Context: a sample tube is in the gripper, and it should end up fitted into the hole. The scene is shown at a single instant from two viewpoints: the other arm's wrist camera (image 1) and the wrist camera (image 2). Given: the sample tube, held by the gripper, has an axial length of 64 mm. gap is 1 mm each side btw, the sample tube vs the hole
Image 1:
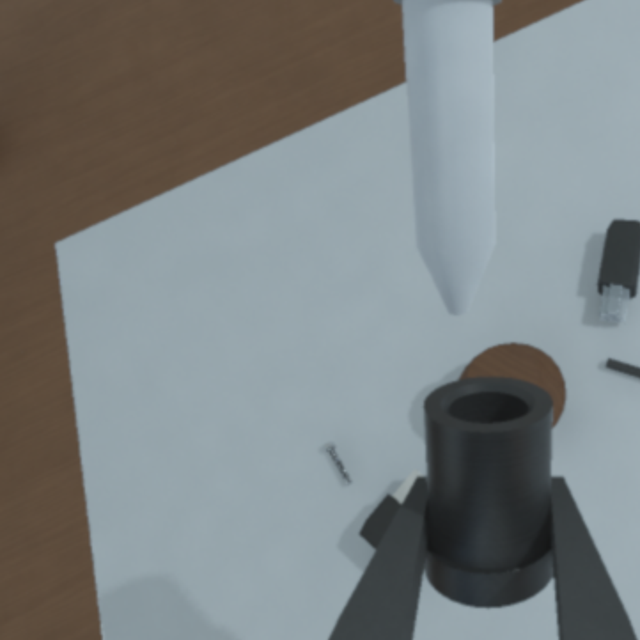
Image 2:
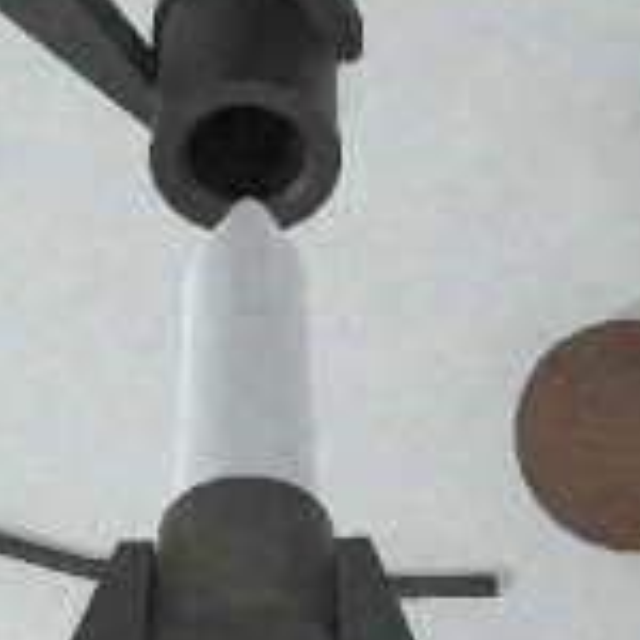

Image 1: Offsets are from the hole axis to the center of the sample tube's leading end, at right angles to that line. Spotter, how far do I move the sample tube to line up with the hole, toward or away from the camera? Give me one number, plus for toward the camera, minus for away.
-5.4 mm
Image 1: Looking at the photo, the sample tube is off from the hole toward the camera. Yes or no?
Yes
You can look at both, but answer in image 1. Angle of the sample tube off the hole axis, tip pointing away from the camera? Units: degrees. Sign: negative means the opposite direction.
0
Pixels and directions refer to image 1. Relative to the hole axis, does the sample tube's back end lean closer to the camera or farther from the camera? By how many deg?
0 degrees
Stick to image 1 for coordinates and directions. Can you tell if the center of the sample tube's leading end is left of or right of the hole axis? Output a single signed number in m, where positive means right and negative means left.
-0.0054
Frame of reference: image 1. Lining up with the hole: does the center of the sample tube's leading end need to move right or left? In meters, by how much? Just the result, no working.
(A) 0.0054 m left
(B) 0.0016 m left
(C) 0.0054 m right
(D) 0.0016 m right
C
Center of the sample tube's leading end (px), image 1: [457, 312]
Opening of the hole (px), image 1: [488, 401]
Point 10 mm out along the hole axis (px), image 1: [487, 354]
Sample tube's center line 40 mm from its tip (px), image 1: [449, 71]
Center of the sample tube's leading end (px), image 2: [248, 209]
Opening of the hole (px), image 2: [245, 161]
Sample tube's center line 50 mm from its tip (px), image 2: [246, 534]
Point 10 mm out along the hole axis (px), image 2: [244, 207]
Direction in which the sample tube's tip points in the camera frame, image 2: [-0.02, -0.61, 0.79]
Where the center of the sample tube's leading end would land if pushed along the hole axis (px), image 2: [250, 114]
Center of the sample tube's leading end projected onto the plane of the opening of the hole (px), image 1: [460, 414]
